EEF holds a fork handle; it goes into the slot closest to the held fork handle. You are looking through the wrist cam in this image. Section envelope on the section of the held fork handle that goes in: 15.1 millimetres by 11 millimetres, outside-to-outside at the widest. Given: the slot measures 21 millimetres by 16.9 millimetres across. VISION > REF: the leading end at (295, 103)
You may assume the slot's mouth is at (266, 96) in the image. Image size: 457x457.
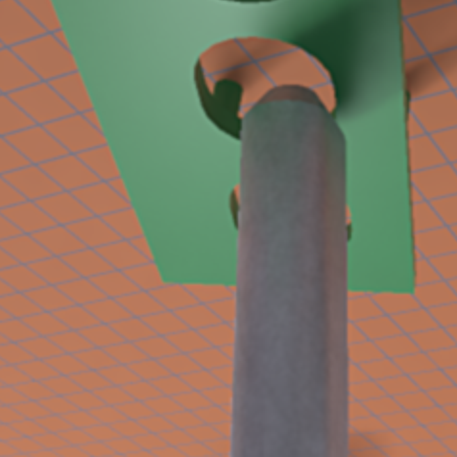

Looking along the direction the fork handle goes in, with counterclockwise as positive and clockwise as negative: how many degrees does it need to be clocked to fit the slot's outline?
-13°
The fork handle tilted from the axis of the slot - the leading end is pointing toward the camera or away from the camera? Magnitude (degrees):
Toward, 7°
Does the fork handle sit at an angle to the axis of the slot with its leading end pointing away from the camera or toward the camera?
Toward
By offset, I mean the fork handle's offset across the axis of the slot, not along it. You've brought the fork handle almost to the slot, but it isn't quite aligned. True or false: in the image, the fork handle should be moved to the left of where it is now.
True
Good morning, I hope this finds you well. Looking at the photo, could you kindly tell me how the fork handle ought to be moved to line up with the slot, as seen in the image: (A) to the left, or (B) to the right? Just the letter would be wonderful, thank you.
A
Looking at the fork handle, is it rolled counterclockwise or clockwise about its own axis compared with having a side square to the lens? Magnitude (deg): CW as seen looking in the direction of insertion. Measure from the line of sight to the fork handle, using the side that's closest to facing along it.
Counterclockwise, 21°
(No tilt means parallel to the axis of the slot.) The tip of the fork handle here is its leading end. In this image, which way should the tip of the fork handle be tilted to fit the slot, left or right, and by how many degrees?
Right, 8 degrees
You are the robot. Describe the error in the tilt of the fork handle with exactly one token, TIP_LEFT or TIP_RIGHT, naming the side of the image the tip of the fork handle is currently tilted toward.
TIP_LEFT
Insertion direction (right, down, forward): [0.06, -0.82, 0.57]
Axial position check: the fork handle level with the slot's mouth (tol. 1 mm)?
Yes
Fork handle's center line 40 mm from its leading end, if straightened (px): (244, 404)
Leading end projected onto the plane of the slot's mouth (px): (296, 97)
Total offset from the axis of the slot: 3.7 mm
